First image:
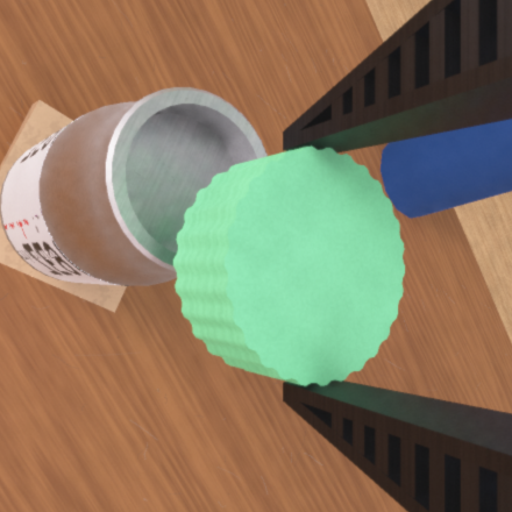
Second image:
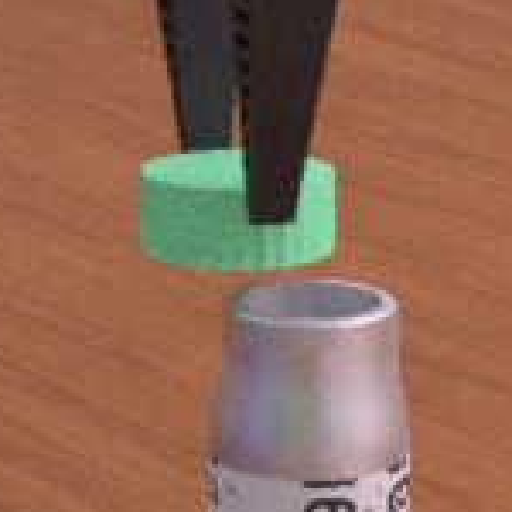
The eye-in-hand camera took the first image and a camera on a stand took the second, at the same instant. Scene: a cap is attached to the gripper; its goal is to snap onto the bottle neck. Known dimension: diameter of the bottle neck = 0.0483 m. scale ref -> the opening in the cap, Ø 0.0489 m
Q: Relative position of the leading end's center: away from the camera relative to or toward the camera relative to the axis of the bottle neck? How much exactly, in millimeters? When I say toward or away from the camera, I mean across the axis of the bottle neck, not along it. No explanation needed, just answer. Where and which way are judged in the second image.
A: 16 mm away

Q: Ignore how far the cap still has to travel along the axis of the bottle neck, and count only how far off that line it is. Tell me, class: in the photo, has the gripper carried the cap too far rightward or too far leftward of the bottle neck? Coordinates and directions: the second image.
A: It has carried it too far leftward.
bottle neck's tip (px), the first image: (199, 181)
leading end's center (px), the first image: (269, 266)
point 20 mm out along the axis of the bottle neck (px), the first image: (242, 171)
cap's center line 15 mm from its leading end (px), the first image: (306, 266)
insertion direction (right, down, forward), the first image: [-0.62, 0.00, 0.78]
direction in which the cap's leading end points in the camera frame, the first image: [-0.62, 0.00, 0.78]
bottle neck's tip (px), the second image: (310, 300)
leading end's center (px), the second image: (237, 246)
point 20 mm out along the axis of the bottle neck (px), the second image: (311, 229)
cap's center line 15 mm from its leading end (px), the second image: (237, 194)
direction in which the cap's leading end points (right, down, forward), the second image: [-0.03, 0.96, 0.29]
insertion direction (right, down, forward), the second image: [-0.03, 0.96, 0.29]
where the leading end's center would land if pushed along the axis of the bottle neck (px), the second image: (237, 284)
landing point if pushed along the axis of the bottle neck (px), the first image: (245, 266)
